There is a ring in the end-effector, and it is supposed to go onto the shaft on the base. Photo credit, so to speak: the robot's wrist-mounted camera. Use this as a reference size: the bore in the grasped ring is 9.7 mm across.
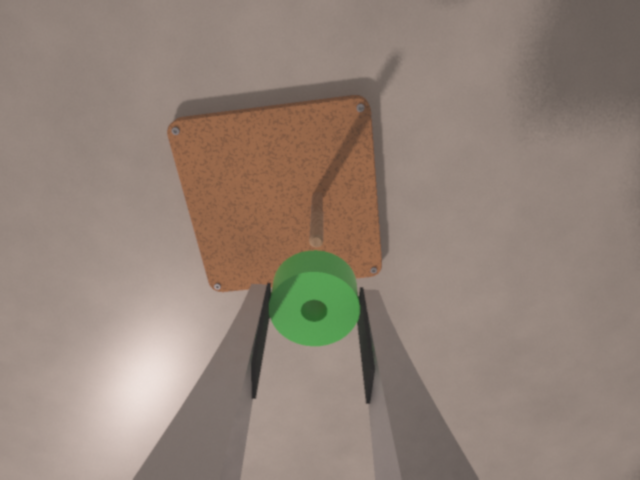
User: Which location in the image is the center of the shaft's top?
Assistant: (316, 242)

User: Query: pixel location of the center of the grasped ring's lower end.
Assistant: (314, 286)

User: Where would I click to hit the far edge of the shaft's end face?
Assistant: (316, 246)

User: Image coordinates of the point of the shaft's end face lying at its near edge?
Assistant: (316, 237)

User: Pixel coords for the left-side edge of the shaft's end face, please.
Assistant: (311, 241)

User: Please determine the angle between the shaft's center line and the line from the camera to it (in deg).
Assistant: 27.4 deg

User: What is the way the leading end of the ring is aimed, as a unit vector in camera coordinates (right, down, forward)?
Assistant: [0.01, -0.46, 0.89]

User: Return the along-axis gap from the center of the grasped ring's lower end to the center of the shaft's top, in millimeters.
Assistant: 35.9 mm

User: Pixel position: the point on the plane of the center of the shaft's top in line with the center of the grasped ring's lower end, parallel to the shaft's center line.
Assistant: (316, 243)

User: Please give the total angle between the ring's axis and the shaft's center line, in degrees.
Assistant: 0.1 deg
